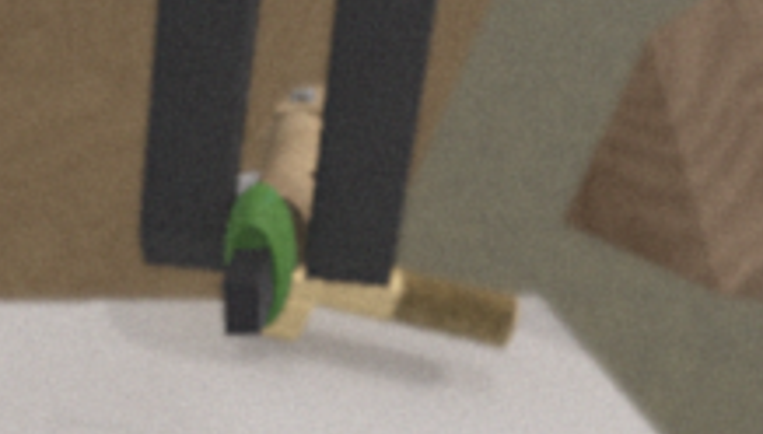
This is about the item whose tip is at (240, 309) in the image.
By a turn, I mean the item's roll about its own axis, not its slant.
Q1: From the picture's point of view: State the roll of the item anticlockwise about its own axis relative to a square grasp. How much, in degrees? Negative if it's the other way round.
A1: 8.7
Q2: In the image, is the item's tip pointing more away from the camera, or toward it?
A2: toward
